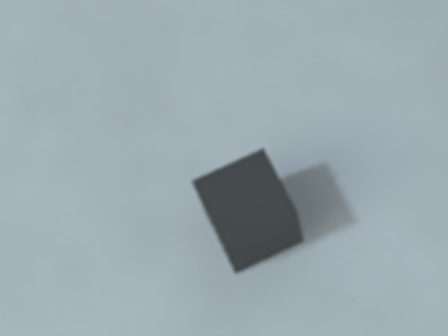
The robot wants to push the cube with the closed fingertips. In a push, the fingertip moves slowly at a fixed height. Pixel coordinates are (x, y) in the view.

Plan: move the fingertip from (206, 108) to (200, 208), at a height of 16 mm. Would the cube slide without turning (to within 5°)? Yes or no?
No

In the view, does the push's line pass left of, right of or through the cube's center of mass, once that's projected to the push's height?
Left of it

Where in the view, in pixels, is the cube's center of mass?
(249, 211)

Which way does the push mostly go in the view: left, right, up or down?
down
